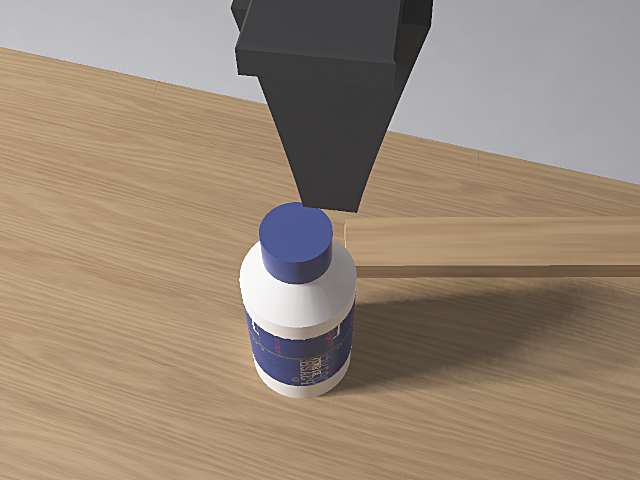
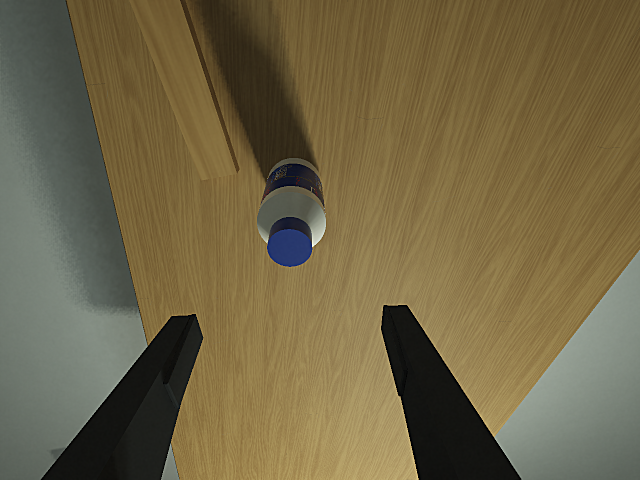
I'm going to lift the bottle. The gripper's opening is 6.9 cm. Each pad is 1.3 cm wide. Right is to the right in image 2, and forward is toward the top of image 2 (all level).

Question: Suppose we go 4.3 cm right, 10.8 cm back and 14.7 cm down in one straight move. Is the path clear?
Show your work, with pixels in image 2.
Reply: Path of the gripper's tip: [291, 321] to [347, 286]
Height above the table: 18.4 cm to 3.7 cm
Nothing is in the way.
Answer: Yes
